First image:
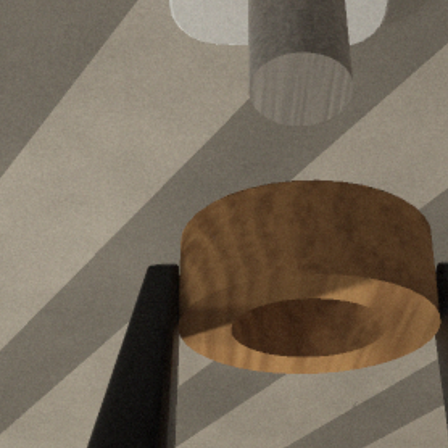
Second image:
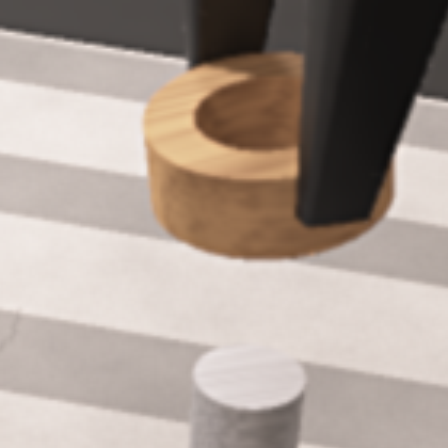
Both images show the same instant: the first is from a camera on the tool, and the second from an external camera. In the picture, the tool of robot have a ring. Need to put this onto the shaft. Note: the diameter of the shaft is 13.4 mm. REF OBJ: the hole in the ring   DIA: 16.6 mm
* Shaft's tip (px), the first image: [301, 90]
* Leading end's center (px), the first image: [305, 242]
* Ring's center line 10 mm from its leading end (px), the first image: [308, 325]
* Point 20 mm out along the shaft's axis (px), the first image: [307, 215]
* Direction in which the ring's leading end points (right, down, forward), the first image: [-0.01, -0.88, 0.48]
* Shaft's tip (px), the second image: [249, 375]
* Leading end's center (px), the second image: [273, 192]
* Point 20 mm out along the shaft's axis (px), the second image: [262, 232]
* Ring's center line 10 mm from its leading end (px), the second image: [268, 116]
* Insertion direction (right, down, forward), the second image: [-0.11, 0.87, 0.48]
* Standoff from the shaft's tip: 24.8 mm
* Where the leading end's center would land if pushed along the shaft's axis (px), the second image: [257, 371]
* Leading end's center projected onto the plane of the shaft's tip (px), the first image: [297, 83]
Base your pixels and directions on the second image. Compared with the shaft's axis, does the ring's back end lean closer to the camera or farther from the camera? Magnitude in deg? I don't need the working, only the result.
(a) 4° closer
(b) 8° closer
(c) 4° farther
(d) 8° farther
a
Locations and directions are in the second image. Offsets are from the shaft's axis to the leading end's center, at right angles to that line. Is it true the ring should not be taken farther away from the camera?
Yes
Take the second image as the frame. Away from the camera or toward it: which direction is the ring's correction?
Toward the camera.
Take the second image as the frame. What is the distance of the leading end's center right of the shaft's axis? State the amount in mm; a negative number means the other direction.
0.9
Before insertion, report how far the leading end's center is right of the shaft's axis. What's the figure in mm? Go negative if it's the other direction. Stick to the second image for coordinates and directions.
0.9
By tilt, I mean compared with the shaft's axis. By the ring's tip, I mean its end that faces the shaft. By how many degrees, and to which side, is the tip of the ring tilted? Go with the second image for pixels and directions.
8° to the right
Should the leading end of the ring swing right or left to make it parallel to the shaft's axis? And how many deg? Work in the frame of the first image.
Left, 1°
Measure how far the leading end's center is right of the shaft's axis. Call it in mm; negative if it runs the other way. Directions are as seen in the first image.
-0.4
